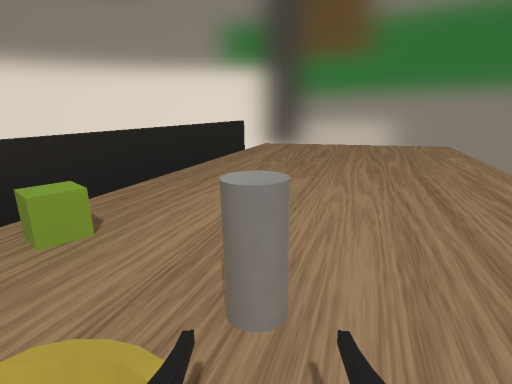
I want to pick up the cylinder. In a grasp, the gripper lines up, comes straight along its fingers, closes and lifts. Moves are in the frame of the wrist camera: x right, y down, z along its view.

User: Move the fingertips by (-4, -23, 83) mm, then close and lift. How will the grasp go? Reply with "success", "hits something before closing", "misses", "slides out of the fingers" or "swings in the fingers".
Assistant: success

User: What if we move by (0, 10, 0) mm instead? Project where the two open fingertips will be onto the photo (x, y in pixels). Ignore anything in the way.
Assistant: (194, 359) and (337, 359)

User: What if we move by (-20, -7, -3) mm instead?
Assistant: (146, 322) and (291, 322)

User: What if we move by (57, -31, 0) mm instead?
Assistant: (323, 266) and (468, 266)
